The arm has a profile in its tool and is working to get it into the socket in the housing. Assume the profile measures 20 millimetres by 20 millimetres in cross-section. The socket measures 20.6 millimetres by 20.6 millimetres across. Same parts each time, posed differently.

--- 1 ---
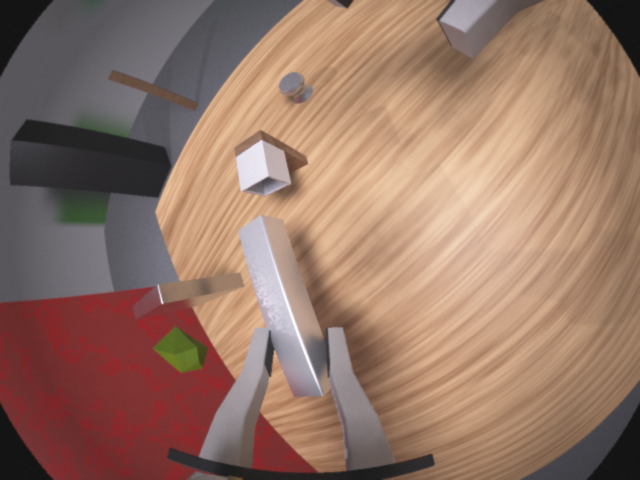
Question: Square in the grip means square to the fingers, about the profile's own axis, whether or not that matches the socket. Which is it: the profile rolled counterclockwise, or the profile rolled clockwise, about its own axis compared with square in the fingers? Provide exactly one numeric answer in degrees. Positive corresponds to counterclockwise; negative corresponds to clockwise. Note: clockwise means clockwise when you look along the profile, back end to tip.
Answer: +31.0
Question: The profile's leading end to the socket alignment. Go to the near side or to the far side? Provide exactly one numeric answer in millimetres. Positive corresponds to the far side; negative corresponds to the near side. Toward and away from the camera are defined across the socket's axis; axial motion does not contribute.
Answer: +15.8
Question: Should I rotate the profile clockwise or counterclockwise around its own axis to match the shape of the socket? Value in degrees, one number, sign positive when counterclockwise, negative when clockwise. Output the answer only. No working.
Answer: +0.3
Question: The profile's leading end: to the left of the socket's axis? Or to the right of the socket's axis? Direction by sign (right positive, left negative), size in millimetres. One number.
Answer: -7.9
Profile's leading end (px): [260, 225]
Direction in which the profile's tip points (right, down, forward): [-0.33, -0.91, 0.23]
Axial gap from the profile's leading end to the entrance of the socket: 29.2 mm

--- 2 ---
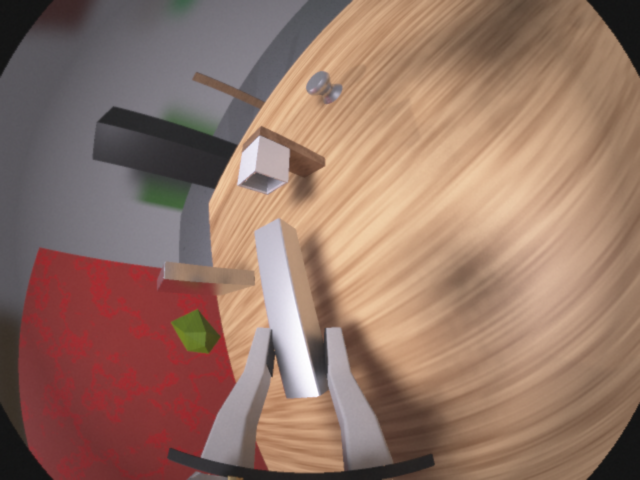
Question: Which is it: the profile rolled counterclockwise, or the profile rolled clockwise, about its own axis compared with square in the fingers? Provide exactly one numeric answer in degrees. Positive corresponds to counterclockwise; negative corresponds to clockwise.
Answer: +26.8
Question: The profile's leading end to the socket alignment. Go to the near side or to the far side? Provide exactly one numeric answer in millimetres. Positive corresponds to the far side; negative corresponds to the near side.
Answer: -2.2
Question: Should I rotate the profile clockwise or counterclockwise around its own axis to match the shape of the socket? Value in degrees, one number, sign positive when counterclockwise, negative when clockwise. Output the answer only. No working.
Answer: +21.2
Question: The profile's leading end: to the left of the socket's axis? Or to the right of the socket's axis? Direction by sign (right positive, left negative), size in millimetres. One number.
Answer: +10.5
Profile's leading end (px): [275, 230]
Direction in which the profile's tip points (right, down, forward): [-0.24, -0.87, 0.43]
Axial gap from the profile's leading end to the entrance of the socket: 31.0 mm

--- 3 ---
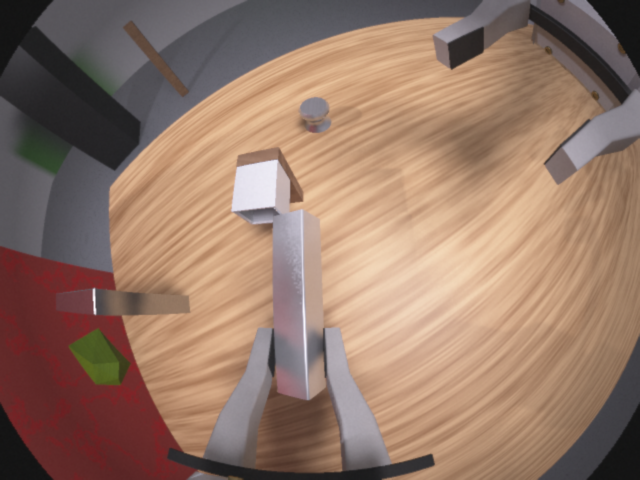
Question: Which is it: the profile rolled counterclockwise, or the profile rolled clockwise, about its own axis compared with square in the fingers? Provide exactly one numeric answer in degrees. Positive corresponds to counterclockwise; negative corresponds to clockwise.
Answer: +29.1
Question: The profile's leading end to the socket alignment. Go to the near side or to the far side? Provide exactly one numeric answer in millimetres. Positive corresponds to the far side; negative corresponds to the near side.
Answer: -0.7
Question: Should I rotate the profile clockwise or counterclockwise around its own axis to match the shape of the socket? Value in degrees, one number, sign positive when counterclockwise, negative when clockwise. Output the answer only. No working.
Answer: -18.5
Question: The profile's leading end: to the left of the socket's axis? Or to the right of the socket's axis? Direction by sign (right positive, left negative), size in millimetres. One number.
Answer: +19.8
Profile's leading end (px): [296, 218]
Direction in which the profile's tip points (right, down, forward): [-0.03, -0.97, 0.23]
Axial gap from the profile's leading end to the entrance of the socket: 0.2 mm

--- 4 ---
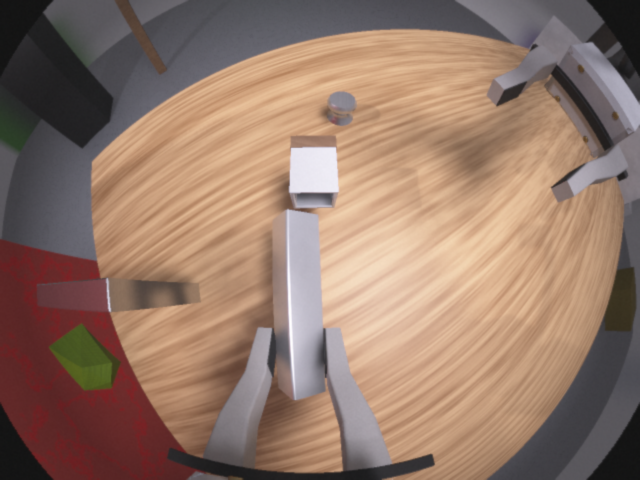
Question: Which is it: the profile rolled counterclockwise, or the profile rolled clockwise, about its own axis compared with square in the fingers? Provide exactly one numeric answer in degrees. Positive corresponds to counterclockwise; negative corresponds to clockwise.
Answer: -32.0
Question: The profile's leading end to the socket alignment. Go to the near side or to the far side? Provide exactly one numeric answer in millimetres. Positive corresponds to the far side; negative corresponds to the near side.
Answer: -3.3
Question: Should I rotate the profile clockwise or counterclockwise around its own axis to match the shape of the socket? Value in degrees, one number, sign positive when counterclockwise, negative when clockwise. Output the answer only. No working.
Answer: +32.0
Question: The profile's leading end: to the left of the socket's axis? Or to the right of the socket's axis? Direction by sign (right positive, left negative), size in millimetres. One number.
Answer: -10.7
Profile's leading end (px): [294, 217]
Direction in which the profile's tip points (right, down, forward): [-0.04, -0.98, 0.22]
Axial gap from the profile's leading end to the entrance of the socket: 8.9 mm

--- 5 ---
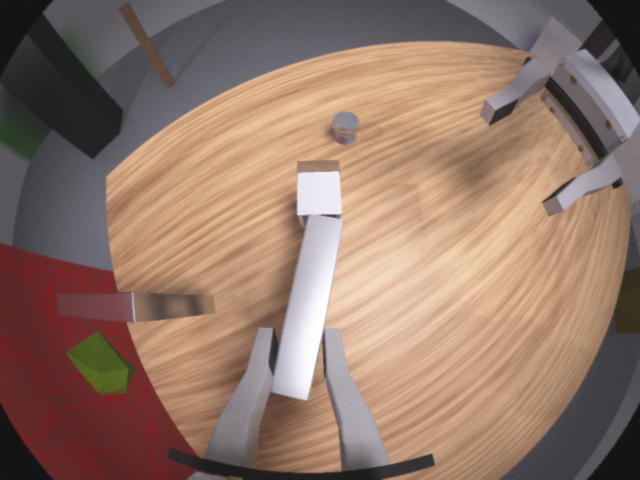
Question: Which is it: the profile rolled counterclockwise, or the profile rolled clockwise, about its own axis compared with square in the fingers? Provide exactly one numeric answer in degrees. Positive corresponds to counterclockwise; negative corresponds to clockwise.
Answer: +2.1
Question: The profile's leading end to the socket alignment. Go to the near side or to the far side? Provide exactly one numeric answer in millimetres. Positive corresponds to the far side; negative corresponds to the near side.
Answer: +4.4
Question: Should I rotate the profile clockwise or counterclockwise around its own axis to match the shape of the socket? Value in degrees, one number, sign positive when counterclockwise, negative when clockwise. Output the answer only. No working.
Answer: -0.1
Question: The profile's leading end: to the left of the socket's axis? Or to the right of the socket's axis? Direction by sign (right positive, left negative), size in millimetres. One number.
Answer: +3.7
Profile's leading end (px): [326, 223]
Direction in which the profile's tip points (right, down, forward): [0.20, -0.93, 0.32]
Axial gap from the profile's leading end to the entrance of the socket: 3.2 mm

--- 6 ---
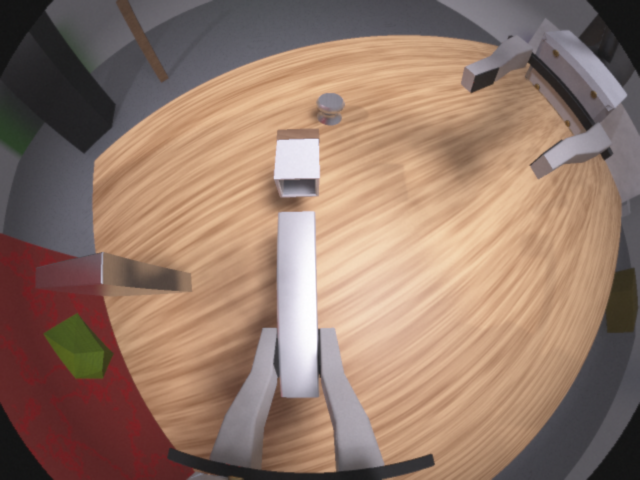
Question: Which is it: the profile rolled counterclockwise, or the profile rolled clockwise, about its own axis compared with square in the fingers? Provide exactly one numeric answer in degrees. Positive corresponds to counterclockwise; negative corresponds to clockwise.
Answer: 0.0
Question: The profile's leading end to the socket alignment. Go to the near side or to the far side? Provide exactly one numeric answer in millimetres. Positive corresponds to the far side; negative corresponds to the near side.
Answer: 0.0
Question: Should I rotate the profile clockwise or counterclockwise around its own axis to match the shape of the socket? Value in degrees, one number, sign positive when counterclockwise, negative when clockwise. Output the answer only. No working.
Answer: 0.0
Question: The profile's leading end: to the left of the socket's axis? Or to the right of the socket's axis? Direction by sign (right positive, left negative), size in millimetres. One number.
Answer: 0.0
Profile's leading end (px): [297, 218]
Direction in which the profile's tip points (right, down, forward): [-0.02, -0.97, 0.23]
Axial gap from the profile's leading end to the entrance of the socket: 18.8 mm

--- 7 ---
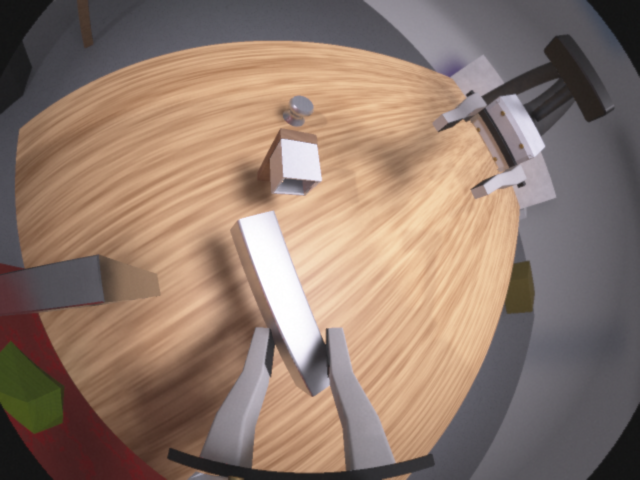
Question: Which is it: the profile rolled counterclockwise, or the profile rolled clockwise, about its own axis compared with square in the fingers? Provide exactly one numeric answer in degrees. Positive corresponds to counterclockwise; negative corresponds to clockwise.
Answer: -33.8
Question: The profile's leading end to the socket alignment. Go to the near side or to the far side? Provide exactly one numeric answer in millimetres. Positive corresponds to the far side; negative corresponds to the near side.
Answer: +20.3
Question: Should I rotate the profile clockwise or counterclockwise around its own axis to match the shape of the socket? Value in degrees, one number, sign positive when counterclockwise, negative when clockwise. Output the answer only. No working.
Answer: +5.2
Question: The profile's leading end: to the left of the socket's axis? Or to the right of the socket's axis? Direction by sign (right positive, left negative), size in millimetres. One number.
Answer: -26.4
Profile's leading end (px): [251, 220]
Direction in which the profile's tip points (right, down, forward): [-0.35, -0.94, 0.00]
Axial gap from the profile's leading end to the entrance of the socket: 25.9 mm

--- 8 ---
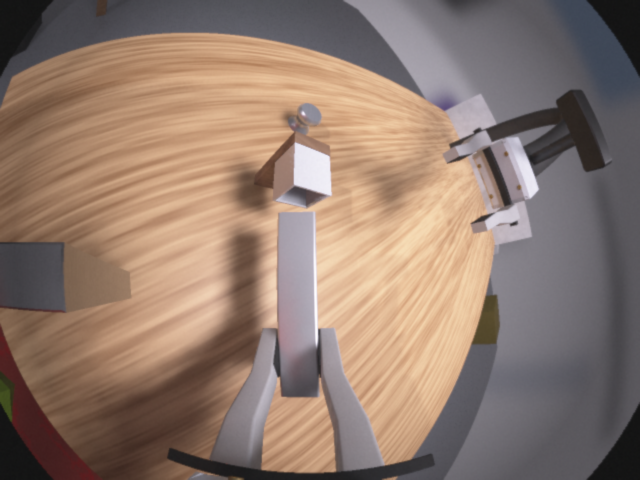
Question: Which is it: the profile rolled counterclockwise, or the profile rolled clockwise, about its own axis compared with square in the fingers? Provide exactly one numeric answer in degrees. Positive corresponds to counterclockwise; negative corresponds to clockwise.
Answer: 0.0
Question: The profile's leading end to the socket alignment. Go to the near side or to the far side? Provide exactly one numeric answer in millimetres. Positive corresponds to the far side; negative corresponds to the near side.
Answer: -0.6
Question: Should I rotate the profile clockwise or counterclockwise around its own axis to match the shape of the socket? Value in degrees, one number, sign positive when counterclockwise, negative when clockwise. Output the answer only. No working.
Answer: -35.8
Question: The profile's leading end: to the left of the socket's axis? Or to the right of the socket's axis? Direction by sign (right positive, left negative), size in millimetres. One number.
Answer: -1.8
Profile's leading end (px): [297, 218]
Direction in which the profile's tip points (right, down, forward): [-0.02, -0.97, 0.23]
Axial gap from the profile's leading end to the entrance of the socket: 12.1 mm
